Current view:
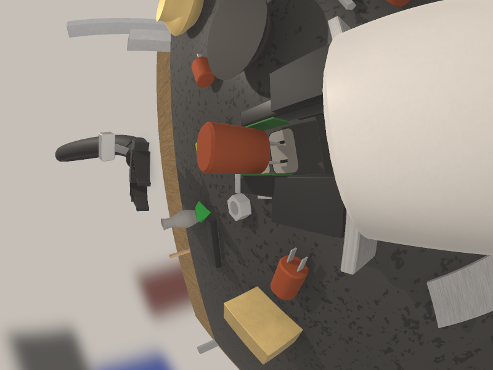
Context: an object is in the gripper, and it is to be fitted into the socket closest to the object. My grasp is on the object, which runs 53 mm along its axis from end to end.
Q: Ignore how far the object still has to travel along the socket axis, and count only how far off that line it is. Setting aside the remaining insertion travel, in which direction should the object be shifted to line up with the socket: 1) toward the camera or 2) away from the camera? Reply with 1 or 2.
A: 1
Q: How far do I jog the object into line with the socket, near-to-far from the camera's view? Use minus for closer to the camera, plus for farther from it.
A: -3 mm
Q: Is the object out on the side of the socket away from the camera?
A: Yes
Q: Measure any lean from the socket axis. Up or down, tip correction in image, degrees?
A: Up 8°
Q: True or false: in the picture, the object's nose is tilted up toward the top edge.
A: False
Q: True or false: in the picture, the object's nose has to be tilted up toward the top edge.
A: True
